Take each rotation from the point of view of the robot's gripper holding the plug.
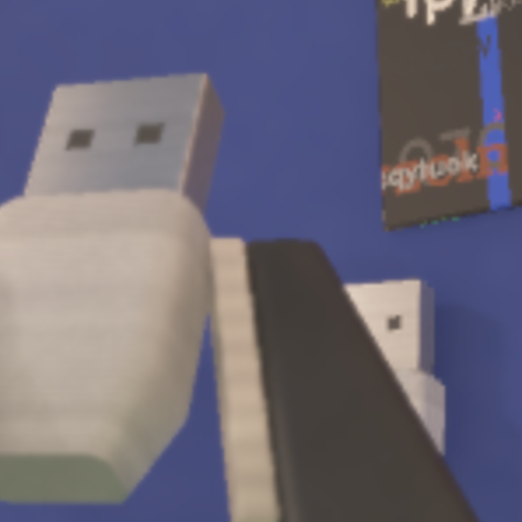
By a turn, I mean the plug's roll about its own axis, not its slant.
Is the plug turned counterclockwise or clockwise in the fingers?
counterclockwise
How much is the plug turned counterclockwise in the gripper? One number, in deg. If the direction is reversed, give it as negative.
+20
